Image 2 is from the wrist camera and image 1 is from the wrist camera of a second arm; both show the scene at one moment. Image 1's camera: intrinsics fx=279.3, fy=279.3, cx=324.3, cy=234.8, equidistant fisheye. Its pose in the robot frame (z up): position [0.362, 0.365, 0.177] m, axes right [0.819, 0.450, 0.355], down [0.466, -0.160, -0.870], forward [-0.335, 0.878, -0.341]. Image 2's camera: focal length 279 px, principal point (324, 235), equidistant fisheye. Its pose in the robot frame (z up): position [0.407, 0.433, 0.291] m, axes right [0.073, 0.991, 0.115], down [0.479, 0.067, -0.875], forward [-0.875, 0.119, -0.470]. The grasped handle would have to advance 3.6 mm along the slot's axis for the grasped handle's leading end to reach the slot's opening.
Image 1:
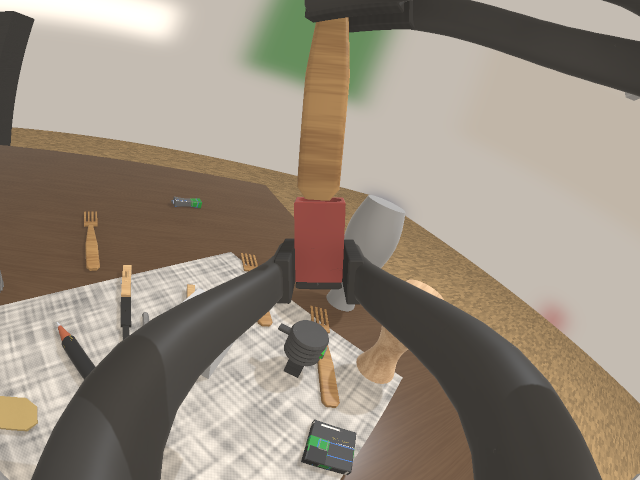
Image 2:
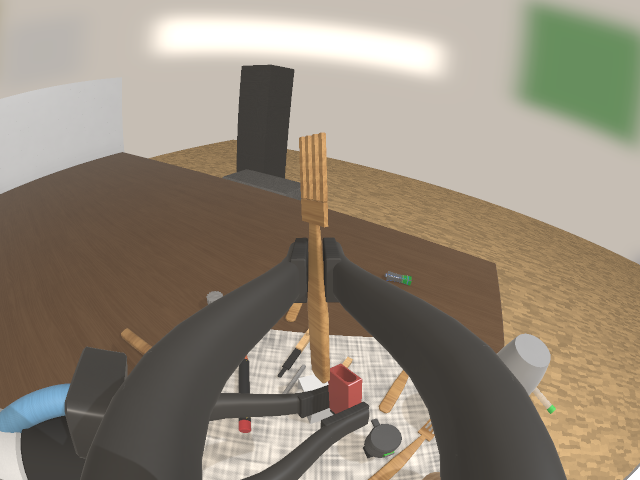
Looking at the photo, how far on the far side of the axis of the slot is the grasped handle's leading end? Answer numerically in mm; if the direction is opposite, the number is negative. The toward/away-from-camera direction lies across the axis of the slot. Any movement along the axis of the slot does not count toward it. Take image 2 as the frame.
-8

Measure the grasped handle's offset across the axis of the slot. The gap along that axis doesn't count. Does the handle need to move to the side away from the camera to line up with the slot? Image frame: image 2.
Yes

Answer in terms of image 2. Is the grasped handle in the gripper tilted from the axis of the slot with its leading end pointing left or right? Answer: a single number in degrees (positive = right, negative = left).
-1

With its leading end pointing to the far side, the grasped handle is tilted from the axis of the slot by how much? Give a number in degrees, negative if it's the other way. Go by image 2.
4

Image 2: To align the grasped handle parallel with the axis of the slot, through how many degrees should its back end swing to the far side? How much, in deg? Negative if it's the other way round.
4

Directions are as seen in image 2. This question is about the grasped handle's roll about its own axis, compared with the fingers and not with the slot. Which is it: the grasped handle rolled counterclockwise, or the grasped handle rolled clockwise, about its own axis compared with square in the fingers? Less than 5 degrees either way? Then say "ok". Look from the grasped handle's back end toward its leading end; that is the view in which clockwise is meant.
counterclockwise

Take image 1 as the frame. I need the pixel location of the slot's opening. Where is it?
(319, 199)

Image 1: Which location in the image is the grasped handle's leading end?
(317, 199)

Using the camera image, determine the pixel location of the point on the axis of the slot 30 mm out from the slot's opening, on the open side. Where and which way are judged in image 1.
(321, 126)

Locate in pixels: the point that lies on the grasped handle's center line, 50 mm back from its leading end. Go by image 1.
(329, 59)

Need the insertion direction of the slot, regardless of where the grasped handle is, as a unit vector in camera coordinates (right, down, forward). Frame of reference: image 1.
[-0.02, 0.94, 0.33]

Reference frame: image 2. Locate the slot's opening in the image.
(344, 373)

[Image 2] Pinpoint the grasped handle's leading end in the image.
(320, 378)

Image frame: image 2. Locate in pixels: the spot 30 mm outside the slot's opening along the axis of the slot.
(343, 331)

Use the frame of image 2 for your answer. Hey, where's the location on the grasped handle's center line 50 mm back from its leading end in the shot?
(317, 302)

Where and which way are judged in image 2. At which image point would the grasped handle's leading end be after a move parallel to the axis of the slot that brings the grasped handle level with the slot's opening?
(321, 383)

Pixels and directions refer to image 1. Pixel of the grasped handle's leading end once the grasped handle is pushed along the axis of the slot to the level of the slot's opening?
(317, 208)

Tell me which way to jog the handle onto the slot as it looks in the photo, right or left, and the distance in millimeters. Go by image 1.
Right, 1 millimeter

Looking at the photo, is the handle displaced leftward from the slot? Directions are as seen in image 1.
Yes
